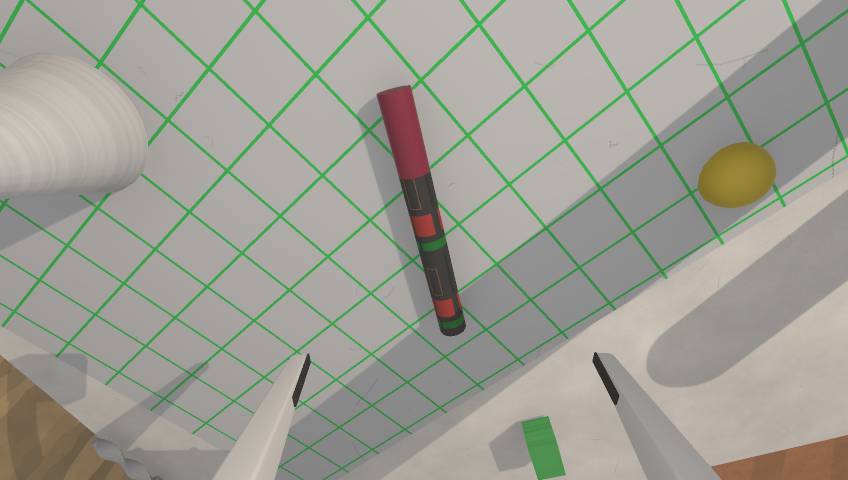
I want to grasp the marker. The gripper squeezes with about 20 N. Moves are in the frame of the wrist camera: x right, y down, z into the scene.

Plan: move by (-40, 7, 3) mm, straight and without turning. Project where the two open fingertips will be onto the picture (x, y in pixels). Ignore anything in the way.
(200, 373) and (477, 372)

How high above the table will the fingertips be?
95 mm

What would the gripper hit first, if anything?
Nothing

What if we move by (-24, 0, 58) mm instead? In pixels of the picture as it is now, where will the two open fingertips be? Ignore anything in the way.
(295, 323) and (496, 322)

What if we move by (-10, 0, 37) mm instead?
(310, 333) and (534, 332)

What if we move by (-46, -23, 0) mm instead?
(179, 293) and (463, 292)

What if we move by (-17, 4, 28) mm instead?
(287, 349) and (524, 348)

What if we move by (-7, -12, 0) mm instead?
(288, 323) and (571, 322)

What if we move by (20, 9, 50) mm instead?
(382, 345) and (591, 344)

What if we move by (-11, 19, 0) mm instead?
(279, 413) and (562, 411)

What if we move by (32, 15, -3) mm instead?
(400, 403) and (689, 402)
